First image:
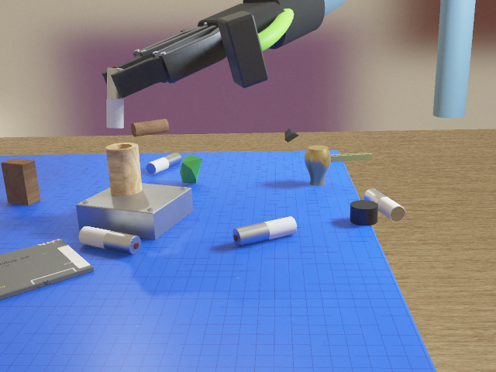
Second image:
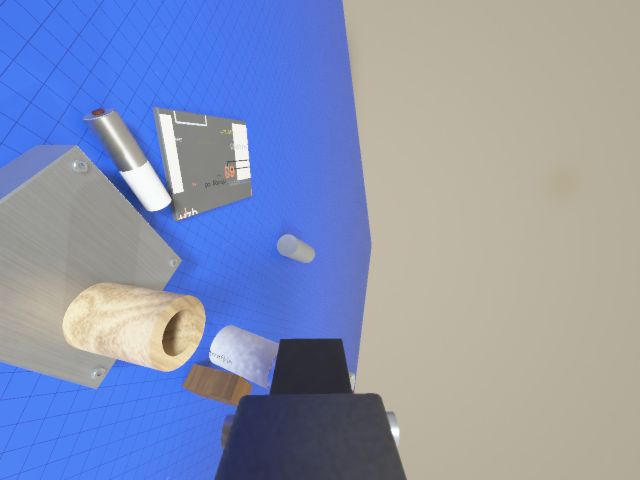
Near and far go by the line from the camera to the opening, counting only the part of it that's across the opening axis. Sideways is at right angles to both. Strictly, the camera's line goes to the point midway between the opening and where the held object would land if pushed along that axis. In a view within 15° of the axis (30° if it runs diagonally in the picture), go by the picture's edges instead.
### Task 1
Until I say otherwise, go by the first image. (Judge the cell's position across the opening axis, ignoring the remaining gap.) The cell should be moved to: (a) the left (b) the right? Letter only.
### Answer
b
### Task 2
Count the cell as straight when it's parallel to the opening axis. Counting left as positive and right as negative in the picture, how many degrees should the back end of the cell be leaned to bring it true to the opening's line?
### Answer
7°
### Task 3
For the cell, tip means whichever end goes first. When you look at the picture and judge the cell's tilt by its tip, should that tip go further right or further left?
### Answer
The tip should go further right.
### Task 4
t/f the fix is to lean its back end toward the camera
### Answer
true
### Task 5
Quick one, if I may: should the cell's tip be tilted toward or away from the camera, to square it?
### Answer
Away
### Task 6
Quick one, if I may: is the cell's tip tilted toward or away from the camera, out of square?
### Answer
Toward
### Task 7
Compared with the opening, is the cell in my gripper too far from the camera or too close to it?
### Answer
It's too far from the camera.
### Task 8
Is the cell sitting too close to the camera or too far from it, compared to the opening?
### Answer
Too far
